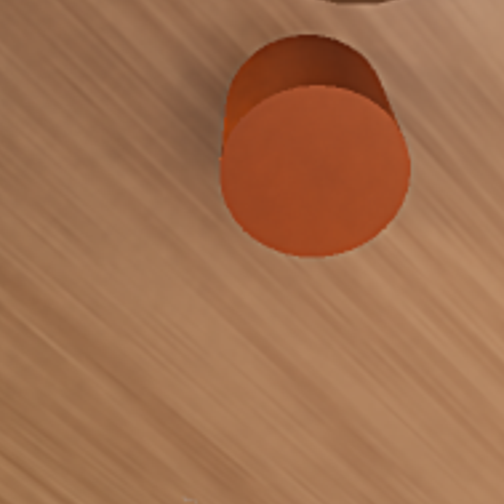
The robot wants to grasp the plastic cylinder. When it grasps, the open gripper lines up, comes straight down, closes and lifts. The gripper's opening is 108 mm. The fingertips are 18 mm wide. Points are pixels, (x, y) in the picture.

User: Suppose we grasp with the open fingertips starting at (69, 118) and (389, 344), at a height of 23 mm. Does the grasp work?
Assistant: No
